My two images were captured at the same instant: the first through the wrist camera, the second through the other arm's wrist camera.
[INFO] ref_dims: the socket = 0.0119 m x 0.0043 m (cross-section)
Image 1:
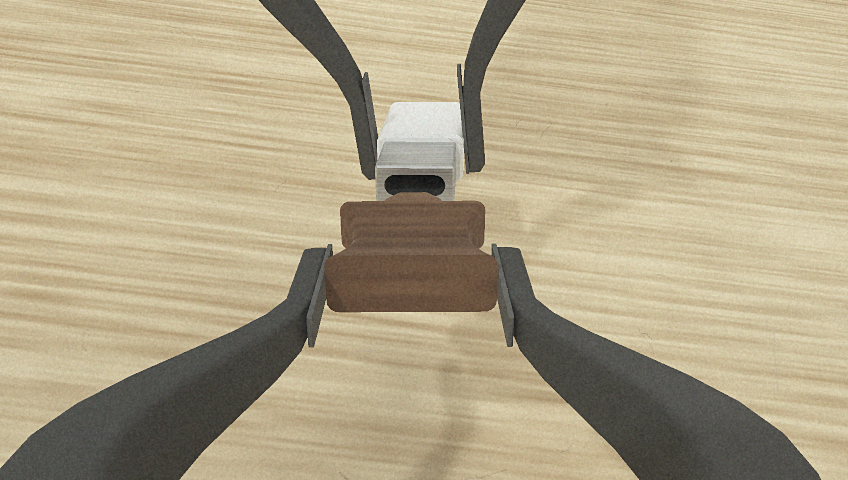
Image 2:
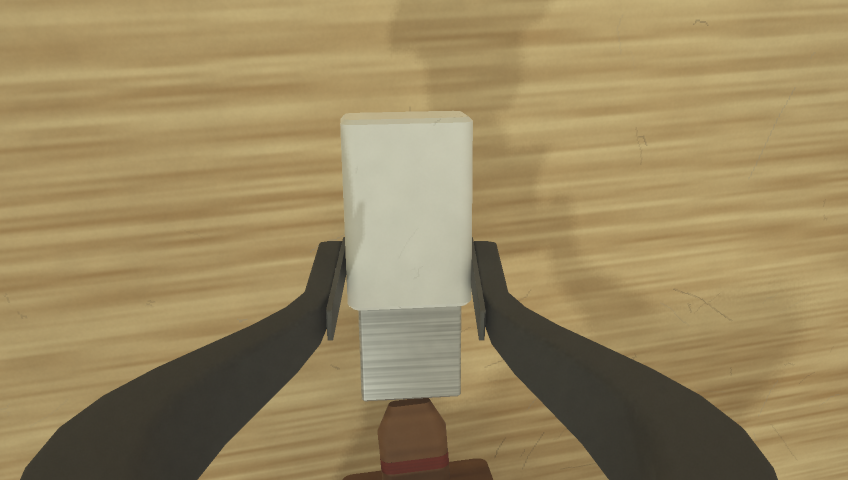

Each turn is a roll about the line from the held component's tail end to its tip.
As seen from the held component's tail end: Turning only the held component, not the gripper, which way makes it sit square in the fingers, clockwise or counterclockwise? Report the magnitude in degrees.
0°

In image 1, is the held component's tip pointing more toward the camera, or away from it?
away

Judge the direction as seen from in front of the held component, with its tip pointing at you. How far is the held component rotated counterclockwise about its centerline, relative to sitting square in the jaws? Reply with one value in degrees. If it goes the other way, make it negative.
0
